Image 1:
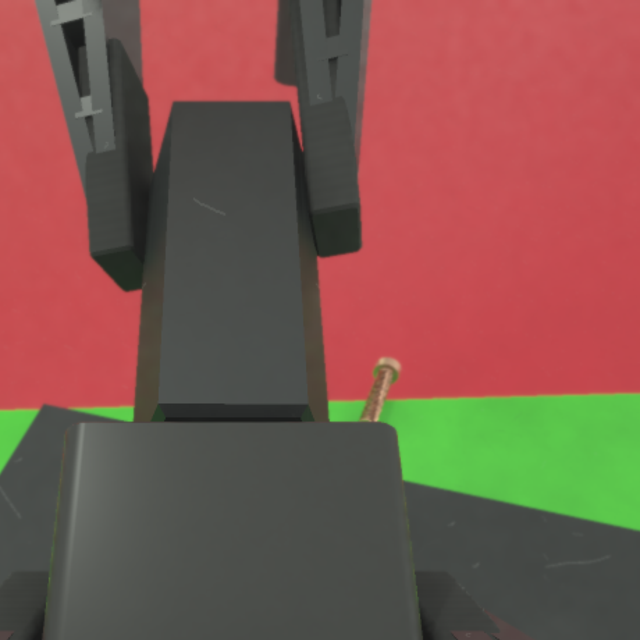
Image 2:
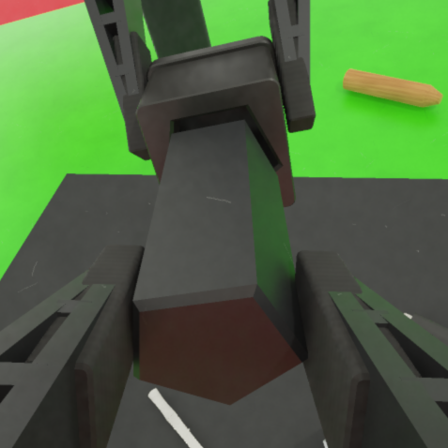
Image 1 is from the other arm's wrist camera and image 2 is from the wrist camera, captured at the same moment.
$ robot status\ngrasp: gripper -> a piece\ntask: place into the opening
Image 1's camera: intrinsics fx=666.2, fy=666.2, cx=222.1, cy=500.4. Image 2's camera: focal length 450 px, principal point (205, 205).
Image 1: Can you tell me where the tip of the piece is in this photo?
(231, 460)

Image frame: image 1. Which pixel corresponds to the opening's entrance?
(229, 494)

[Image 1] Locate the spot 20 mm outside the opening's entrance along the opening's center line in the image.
(229, 371)

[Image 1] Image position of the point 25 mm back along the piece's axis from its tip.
(231, 316)

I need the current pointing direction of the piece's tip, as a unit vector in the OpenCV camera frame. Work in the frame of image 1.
[0.00, 0.91, -0.41]

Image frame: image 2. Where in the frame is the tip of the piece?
(218, 168)

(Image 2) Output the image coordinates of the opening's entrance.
(220, 159)

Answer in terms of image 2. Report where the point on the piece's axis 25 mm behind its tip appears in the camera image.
(216, 226)

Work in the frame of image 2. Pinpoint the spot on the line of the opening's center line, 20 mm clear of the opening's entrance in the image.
(219, 201)

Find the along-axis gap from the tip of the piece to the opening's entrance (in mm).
5.0

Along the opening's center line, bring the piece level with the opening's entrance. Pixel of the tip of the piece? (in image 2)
(218, 158)

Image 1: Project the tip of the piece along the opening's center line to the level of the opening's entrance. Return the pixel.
(232, 493)

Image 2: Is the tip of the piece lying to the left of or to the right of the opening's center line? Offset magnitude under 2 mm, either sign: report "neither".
neither
